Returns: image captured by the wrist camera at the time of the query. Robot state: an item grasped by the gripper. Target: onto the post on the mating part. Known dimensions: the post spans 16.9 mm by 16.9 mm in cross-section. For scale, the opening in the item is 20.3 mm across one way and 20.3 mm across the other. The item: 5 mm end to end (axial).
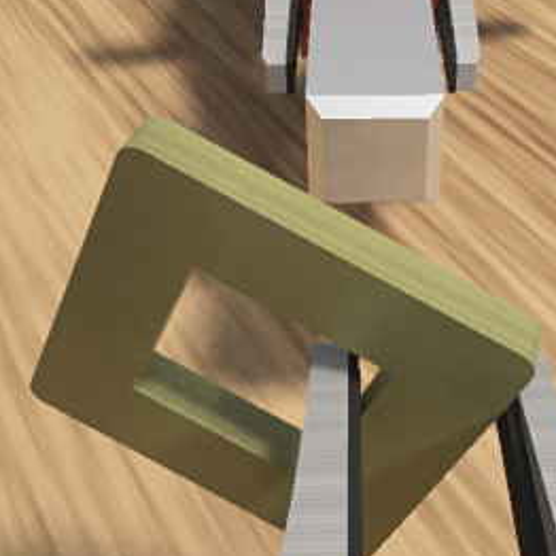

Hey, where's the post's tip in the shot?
(375, 160)
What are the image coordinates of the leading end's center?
(273, 342)
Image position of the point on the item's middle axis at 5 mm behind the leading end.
(254, 381)
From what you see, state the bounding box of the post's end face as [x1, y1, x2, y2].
[322, 117, 428, 201]
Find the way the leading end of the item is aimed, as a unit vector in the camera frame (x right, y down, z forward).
[0.27, -0.51, 0.82]
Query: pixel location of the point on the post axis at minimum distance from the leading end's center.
(382, 347)
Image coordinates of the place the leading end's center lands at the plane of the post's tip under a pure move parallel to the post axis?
(288, 155)
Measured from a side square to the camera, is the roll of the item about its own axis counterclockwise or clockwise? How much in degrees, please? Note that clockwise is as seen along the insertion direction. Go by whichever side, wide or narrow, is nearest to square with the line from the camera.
4 deg clockwise
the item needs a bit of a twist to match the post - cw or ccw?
ccw
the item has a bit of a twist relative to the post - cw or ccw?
cw
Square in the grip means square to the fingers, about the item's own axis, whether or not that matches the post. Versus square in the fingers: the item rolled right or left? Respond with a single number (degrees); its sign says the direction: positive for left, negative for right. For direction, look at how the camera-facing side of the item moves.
-24
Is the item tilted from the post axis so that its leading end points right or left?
right
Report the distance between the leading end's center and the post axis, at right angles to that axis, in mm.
11
